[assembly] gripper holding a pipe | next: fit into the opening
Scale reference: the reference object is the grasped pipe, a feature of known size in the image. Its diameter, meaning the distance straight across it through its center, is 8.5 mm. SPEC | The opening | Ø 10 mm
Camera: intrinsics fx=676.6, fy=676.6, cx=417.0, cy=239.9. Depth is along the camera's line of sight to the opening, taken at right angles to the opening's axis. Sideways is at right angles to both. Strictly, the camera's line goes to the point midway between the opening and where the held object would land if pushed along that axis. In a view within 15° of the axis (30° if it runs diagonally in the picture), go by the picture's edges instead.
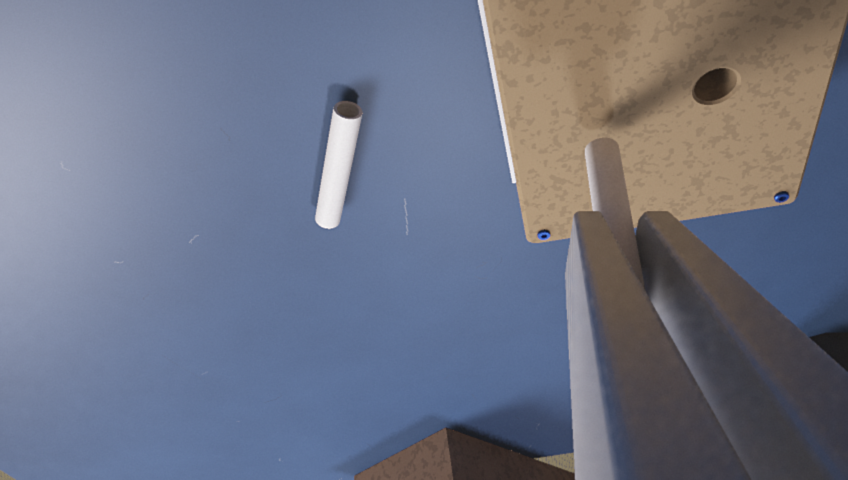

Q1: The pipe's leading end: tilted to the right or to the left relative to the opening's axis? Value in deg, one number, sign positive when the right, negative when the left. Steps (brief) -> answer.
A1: Leading end at x=601, y=149
20 mm back along its center line: x=611, y=209
If it were straight, that would be at x=617, y=208
The difference has a component of 6.2 px to the left
At about 4.39 px/mm, that's 6.2 / 4.39 = 1.4 mm
Its back end leans asin(1.4 / 20) = 4° that way, so its leading end points to the right
Final answer: 4
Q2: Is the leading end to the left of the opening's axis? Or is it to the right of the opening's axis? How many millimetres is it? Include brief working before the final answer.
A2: Leading end at x=601, y=149, opening at x=716, y=86
Gap along the axis ≈ 6.7 mm
Pushed straight in, it lands at x=597, y=132
Its miss has a component of 127.4 px to the left
Scale that way ≈ 4.26 px/mm
Offset = 127.4 / 4.26 = 29.9 mm
Final answer: left, 29.9 mm
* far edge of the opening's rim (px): x=719, y=100
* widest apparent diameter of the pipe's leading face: 35 px
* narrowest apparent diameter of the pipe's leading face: 23 px
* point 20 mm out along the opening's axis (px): x=742, y=142
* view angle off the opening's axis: 44 degrees
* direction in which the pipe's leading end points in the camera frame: [0.05, -0.79, 0.61]
